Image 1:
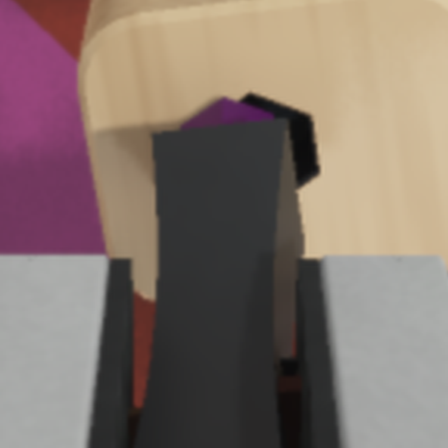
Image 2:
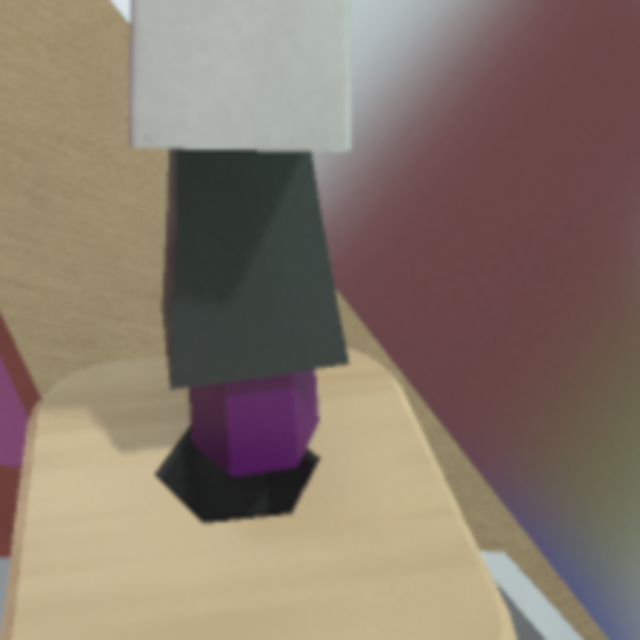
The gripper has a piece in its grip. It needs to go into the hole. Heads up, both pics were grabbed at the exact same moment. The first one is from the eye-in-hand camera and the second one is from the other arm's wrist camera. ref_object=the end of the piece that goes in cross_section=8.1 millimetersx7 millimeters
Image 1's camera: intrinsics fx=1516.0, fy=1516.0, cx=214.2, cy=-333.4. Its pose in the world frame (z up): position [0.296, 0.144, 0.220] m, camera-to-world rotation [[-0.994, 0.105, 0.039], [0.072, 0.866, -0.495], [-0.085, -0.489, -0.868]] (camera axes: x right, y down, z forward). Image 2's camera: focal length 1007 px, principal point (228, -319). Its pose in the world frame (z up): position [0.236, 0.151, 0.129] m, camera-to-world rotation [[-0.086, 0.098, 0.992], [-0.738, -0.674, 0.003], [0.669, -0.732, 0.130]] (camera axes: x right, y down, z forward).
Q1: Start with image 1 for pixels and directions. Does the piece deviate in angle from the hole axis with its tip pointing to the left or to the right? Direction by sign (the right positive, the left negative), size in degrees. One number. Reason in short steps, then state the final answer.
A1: Tip at (231, 140)
20 mm back along its center line: (224, 327)
If it were straight, that would be at (230, 314)
The difference has a component of 6.3 px to the left
At about 16.01 px/mm, that's 6.3 / 16.01 = 0.4 mm
Its rear end leans asin(0.4 / 20) = 1° that way, so its tip points to the right
=> 1
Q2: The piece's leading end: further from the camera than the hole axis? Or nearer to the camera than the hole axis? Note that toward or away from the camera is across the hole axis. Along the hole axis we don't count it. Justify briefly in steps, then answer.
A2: Image 1: tip at (231, 140), hole at (259, 151)
Image 2: tip at (256, 437), hole at (237, 466)
Let g be the gap along the axis, d the offset away from image 1's camera, and s the offset to the right in image 1
s ≈ -2.1 mm
In image 1 it looks -0.9 mm out along the axis: 0.52 g + 0.85 d + 0.01 s = -0.9
In image 2 it looks 1.4 mm out along the axis: 0.85 g + 0.01 d - 0.53 s = 1.4
Solving: g = 0.4 mm, d = -1.2 mm
=> nearer
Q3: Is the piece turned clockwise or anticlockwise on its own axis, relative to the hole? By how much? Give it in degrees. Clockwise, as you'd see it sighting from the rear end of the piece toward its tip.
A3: 0 degrees
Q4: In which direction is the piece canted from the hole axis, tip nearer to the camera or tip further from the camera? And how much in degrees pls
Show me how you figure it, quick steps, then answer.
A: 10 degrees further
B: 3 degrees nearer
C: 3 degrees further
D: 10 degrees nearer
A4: Tip at (231, 140)
20 mm back along its center line: (224, 327)
If it were straight, that would be at (230, 314)
The difference has a component of 13.2 px further from the camera
At about 13.9 px/mm, that's 13.2 / 13.9 = 0.9 mm
Its rear end leans asin(0.9 / 20) = 3° that way, so its tip points nearer to the camera
=> B
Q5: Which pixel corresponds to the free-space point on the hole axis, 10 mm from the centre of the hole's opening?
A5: (261, 231)
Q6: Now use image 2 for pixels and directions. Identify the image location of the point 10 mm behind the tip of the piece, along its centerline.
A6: (245, 266)
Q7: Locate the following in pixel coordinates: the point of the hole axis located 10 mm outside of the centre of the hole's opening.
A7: (234, 289)
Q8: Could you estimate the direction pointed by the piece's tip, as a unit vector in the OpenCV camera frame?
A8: [0.07, 0.99, -0.12]
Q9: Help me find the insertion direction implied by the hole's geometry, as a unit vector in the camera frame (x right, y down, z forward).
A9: [0.02, 1.00, -0.10]
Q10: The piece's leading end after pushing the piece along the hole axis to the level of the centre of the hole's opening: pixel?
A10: (256, 443)
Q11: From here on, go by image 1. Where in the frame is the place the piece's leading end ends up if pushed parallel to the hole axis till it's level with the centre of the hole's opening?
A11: (231, 138)
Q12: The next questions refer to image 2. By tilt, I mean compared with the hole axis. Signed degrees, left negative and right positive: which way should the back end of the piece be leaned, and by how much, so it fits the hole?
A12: +3°
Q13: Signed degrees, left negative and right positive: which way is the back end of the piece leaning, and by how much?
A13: -3°
